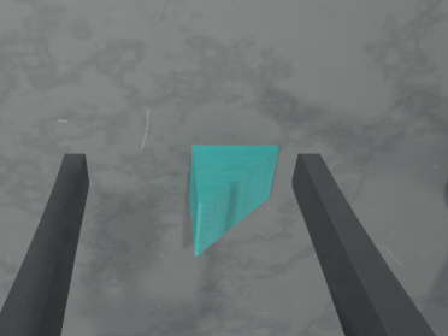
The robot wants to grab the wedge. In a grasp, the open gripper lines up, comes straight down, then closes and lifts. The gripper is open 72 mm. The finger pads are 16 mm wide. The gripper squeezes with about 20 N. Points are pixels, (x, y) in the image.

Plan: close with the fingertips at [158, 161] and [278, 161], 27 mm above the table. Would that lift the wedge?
No
